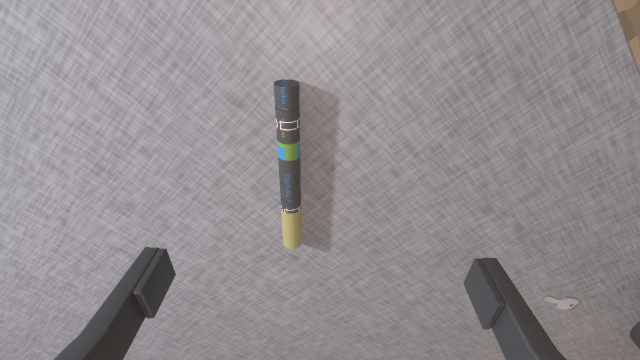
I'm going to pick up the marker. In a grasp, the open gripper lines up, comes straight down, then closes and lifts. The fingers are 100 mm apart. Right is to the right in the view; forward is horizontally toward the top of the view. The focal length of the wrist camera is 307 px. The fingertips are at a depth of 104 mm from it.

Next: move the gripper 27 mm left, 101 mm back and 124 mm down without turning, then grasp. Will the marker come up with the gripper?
Yes

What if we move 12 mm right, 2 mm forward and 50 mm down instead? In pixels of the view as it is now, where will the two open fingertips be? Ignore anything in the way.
[240, 176] and [454, 182]

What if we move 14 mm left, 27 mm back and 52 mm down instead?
[200, 217] and [389, 223]
